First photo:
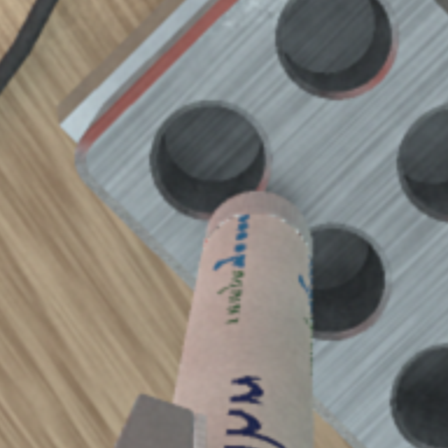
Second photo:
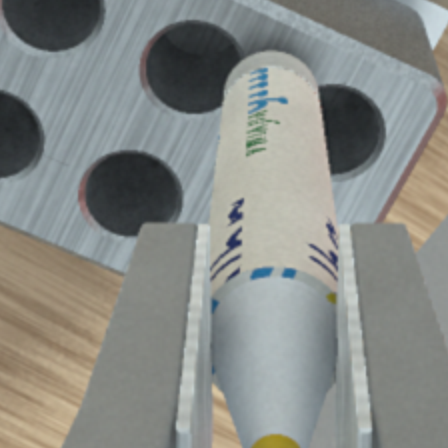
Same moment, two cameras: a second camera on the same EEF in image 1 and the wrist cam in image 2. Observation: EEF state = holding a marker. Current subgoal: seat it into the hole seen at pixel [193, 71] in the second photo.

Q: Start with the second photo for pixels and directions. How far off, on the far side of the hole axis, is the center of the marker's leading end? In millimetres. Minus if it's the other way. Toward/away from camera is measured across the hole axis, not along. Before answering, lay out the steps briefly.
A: The second photo: leading end at (271, 95), hole at (193, 71)
The first photo: leading end at (258, 240), hole at (332, 282)
Let g be the gap along the axis, d the offset away from the second photo's camera, and s the offset to the right in the second photo
s ≈ 12.6 mm
In the second photo it looks 1.9 mm out along the axis: 0.36 g + 0.93 d - 0.07 s = 1.9
In the first photo it looks -8.5 mm out along the axis: 0.23 g - 0.75 d - 0.62 s = -8.5
Solving: g = 3.0 mm, d = 1.8 mm
Answer: 1.8
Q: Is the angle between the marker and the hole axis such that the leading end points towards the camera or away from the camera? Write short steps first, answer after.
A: If it were straight, the marker would be seen about 22° from end-on
It's seen about 15° from end-on
Its tail end leans 22 - 15 = 7° towards the camera, so its leading end points away from the camera
Answer: Away
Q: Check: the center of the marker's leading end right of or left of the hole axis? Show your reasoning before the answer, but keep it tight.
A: Leading end at (271, 95), hole at (193, 71)
Gap along the axis ≈ 3.2 mm
Pushed straight in, it lands at (271, 88)
Its miss has a component of 78.7 px right
Scale that way ≈ 6.24 px/mm
Offset = 78.7 / 6.24 = 12.6 mm
Answer: Right
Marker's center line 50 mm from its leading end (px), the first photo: (245, 376)
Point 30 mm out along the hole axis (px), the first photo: (346, 336)
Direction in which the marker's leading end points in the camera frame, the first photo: [0.03, -0.29, 0.96]
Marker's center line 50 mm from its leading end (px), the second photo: (272, 201)
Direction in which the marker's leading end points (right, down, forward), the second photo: [-0.01, -0.23, 0.97]
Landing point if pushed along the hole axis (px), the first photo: (257, 235)
